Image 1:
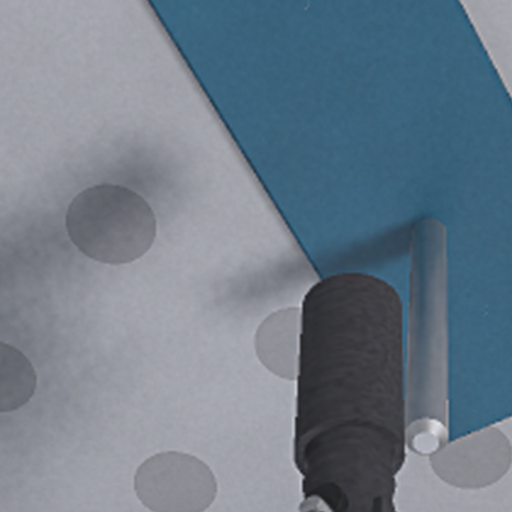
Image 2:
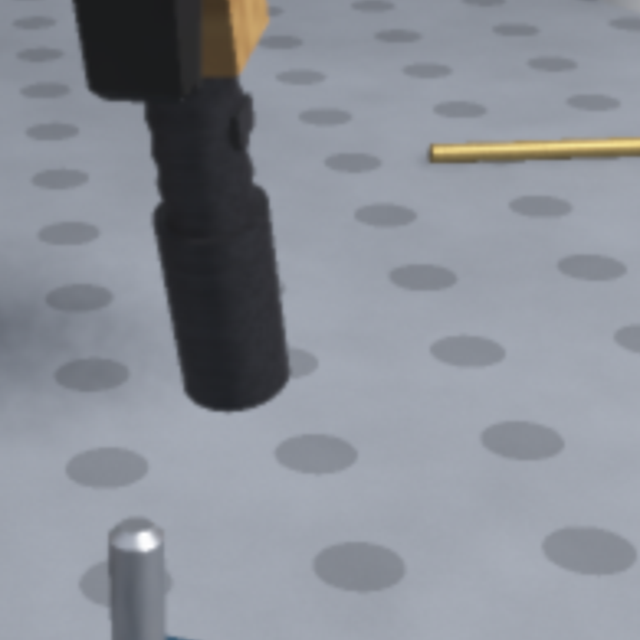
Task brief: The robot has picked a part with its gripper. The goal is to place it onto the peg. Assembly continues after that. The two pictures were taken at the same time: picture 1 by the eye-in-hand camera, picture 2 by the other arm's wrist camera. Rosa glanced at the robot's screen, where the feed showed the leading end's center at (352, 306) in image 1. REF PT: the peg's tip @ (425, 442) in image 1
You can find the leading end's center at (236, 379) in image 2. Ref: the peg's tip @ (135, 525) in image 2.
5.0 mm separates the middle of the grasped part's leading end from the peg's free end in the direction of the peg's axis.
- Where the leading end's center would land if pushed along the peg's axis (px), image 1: (354, 284)
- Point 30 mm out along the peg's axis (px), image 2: (129, 239)
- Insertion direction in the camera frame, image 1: [0.00, -0.38, 0.93]
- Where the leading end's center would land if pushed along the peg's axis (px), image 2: (235, 420)
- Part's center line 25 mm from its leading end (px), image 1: (349, 484)
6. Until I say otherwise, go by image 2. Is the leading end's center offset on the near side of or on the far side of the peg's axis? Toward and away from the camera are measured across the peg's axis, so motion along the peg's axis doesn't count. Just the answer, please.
Far side
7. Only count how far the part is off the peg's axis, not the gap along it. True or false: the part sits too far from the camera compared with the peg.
True
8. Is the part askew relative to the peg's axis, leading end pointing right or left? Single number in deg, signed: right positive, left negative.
8
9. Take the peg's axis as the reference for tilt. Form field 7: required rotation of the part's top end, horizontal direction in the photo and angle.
Right, 8°
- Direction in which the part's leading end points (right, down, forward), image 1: [-0.04, -0.59, 0.81]
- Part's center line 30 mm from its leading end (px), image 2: (198, 132)
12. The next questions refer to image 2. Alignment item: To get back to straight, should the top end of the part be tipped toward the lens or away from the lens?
The top end should be tipped 12° away from the lens.
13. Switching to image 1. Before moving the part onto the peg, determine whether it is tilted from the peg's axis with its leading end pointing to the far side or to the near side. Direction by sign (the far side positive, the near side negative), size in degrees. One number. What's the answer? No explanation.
-14
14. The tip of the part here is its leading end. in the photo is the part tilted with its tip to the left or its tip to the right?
left
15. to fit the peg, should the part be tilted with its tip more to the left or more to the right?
right
